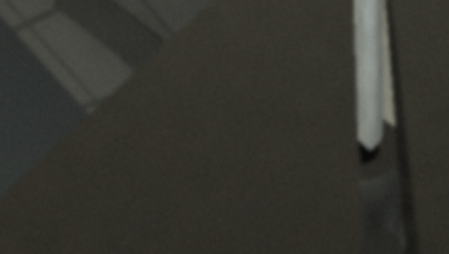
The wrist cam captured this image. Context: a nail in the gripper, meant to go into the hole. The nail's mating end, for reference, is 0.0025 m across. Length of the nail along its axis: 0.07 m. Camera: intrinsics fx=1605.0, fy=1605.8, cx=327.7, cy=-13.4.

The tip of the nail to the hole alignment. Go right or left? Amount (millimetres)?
left, 0.7 mm

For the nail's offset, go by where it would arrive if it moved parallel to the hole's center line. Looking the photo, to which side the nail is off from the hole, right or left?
Right

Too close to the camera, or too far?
Too close.

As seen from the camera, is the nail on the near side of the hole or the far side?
near

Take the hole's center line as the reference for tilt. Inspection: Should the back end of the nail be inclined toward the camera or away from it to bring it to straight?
The back end should be inclined 2° away from the camera.

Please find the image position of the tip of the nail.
(370, 148)

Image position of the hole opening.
(363, 147)

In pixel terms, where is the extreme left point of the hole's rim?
(348, 147)

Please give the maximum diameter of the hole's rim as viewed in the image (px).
31 px

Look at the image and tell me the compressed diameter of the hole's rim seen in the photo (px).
28 px

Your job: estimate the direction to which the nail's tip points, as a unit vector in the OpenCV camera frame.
[0.03, 0.47, 0.88]

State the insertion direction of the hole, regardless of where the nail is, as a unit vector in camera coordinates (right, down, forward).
[0.03, 0.50, 0.86]

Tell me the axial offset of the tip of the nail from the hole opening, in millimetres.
2.1 mm

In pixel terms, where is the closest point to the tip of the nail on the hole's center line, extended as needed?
(363, 138)

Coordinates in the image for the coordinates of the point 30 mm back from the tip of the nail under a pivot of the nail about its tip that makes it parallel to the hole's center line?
(367, 3)

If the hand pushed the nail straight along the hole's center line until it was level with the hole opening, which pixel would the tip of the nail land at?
(370, 156)

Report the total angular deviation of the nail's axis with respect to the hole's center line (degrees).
2°
